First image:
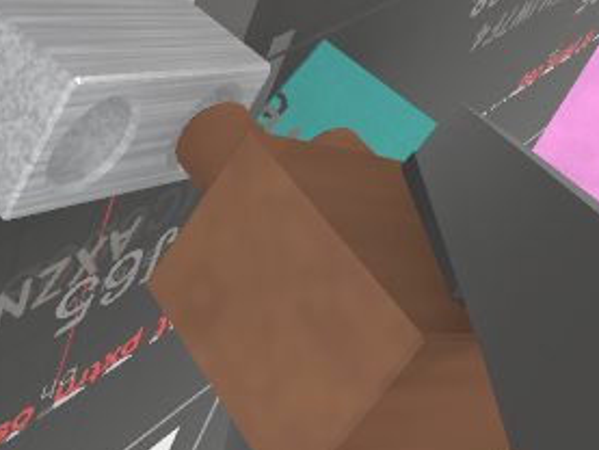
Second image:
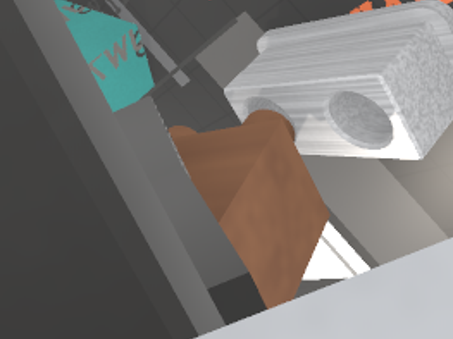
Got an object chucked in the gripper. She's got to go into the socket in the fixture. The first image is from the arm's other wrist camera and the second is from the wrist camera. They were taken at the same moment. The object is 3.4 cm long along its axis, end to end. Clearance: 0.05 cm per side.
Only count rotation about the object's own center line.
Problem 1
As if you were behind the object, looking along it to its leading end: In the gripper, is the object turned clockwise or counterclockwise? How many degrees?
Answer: Counterclockwise, 4 deg
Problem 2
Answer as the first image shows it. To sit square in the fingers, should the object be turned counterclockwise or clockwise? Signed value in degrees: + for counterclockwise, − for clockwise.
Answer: -4
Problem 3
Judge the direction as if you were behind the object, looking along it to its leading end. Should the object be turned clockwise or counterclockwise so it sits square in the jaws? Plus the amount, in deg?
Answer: Clockwise, 4 deg
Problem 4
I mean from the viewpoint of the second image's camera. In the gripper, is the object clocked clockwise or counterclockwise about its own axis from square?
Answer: Counterclockwise
